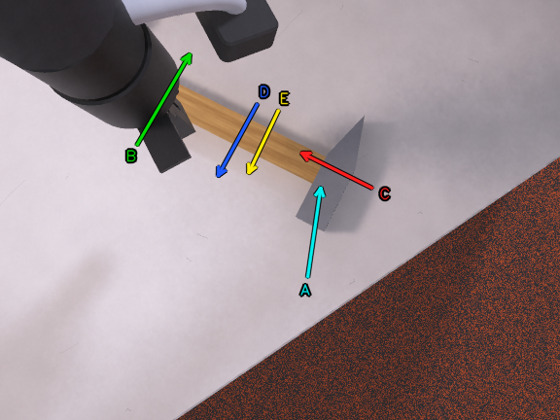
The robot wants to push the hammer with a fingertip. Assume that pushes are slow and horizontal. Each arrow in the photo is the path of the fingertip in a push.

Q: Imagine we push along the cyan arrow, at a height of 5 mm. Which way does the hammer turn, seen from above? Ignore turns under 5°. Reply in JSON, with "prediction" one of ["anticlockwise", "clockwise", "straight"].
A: {"prediction": "straight"}
